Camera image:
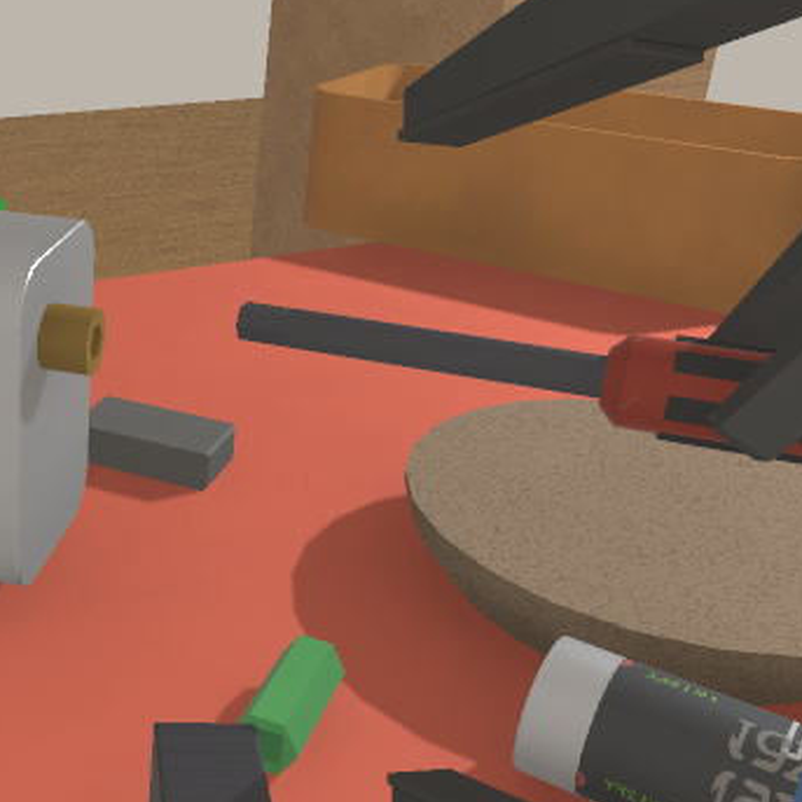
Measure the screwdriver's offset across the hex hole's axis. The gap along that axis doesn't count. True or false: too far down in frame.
False

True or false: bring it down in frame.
True

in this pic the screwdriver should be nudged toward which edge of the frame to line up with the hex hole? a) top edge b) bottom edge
b

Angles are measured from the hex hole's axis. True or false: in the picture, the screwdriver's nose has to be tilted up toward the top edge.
False

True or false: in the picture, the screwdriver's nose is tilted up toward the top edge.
True

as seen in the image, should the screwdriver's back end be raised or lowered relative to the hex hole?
it should be raised.

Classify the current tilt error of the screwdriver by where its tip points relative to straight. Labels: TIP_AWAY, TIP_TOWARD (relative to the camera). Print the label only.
TIP_AWAY

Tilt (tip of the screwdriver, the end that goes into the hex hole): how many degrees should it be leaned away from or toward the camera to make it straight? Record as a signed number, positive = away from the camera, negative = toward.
-5°
